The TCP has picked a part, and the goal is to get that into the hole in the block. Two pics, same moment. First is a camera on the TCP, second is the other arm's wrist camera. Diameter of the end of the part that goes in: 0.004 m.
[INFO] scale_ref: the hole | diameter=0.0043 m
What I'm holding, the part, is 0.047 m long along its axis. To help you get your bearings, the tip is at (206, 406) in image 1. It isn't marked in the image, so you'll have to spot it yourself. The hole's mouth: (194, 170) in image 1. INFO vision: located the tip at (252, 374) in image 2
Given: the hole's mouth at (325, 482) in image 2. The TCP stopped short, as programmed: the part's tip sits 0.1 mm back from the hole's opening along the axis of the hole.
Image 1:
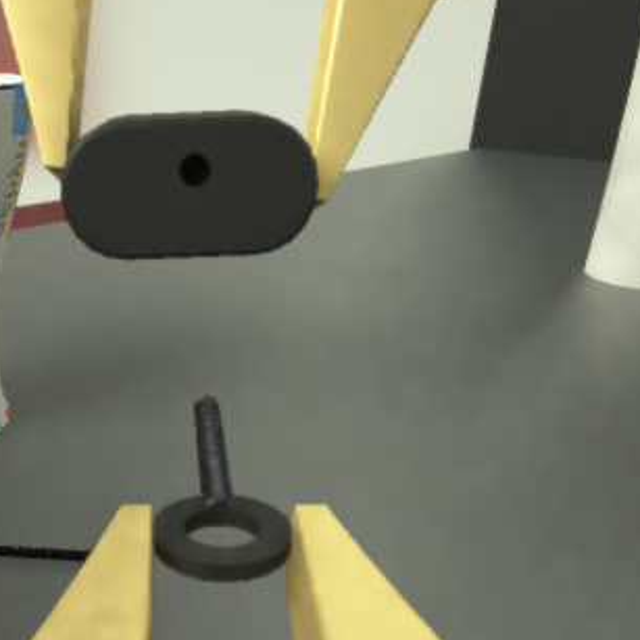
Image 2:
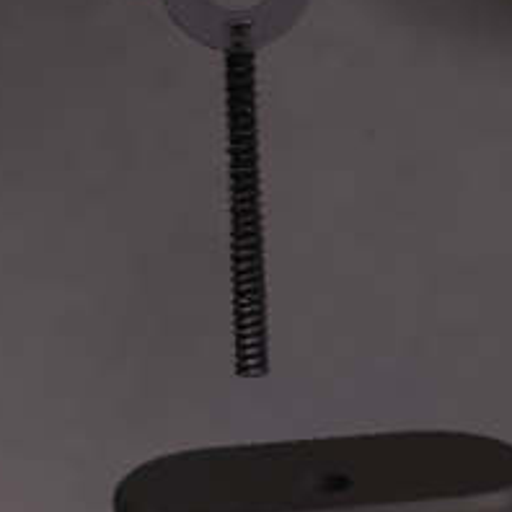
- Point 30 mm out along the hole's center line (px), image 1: (203, 198)
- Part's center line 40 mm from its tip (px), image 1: (222, 538)
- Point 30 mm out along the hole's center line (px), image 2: (322, 61)
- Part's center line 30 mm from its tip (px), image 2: (239, 71)
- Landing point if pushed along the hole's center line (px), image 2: (252, 375)
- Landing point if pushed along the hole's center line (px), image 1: (206, 406)
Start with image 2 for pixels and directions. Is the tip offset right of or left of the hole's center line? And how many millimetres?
Left, 6.6 mm
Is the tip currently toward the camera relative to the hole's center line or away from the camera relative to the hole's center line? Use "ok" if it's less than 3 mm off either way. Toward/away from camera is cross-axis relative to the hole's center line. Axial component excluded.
Away
